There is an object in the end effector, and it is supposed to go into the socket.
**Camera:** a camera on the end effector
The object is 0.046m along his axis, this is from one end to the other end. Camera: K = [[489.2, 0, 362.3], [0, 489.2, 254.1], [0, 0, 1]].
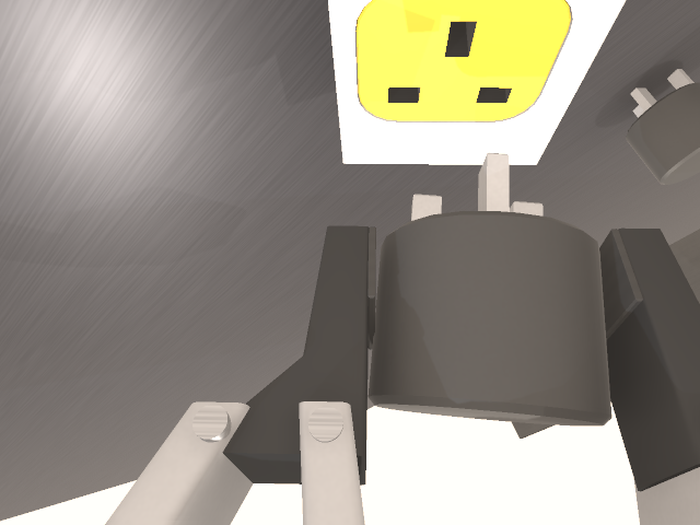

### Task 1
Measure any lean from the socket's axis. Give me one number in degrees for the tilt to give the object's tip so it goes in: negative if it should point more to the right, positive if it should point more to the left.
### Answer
+5°
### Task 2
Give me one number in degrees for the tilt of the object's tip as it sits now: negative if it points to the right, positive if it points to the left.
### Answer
-5°
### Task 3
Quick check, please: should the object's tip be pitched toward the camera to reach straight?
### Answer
No
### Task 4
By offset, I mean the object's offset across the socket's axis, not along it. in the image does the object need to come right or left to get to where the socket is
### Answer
left
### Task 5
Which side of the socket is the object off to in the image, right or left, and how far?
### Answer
Right, 4.3 mm
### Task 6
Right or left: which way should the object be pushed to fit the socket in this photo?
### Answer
It should be pushed to the left.
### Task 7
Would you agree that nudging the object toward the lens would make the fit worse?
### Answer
No
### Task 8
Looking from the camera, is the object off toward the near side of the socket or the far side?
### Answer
Far side
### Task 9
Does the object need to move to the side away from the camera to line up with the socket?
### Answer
No
